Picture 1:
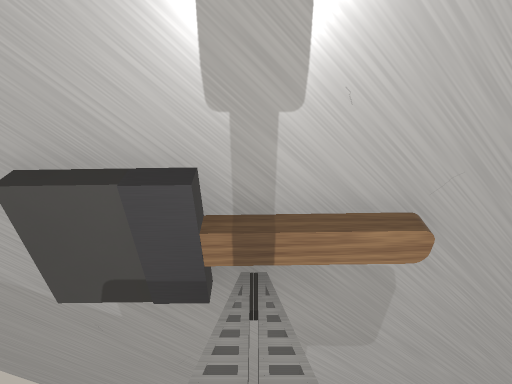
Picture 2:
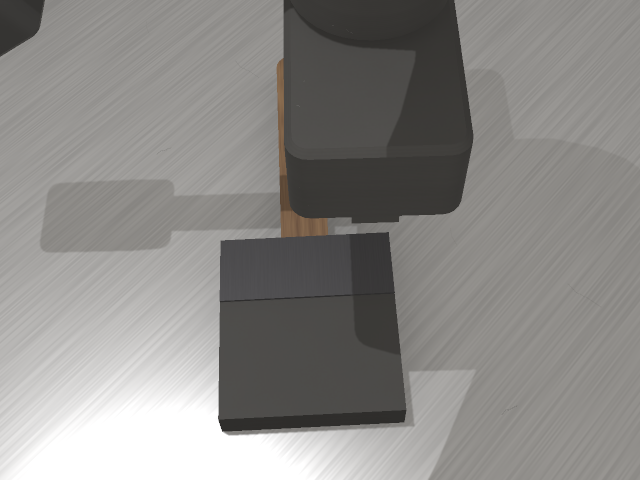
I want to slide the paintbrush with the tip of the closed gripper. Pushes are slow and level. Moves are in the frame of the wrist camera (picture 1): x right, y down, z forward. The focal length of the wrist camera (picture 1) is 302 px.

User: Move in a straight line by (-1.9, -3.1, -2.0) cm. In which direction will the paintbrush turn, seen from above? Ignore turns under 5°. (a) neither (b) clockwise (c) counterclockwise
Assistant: c
